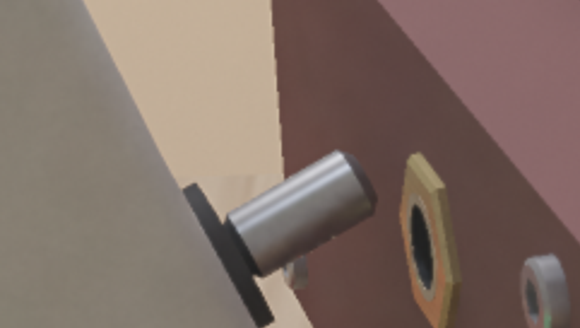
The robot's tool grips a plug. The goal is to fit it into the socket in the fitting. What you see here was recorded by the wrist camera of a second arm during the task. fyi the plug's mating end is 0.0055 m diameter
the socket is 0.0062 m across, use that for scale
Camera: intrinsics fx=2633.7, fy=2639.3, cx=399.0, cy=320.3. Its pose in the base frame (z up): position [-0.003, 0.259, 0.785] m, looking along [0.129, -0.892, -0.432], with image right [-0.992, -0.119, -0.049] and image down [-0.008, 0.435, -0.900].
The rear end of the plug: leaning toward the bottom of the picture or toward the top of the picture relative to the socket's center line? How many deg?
21.2° down
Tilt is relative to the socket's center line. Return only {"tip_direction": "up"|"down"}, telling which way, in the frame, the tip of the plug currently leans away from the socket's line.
{"tip_direction": "up"}
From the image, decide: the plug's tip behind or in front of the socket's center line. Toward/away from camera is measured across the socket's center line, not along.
behind
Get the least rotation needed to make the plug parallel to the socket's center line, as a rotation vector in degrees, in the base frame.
[8, -20, -3]
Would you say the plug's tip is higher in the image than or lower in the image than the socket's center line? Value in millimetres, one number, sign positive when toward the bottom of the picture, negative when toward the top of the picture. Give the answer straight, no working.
-5.6
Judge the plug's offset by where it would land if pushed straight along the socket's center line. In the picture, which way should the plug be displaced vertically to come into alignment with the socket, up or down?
Down
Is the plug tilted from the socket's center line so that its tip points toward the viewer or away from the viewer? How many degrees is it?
6.1° toward
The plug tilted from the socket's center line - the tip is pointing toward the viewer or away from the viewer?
toward
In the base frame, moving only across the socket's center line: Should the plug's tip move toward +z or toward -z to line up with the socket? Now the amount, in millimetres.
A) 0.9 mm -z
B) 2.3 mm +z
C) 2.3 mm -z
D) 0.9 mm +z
C
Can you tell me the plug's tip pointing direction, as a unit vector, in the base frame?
[-0.84, -0.40, 0.37]
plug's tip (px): (364, 177)
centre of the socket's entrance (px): (422, 247)
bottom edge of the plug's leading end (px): (377, 199)
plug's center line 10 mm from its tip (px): (247, 245)
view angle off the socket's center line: 77.1°
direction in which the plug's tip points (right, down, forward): [0.86, -0.50, 0.08]
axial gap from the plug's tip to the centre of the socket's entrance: 1.9 mm
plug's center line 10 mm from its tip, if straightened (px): (231, 196)
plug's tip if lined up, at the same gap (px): (396, 250)
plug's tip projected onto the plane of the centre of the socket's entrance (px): (389, 173)
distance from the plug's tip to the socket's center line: 9.0 mm
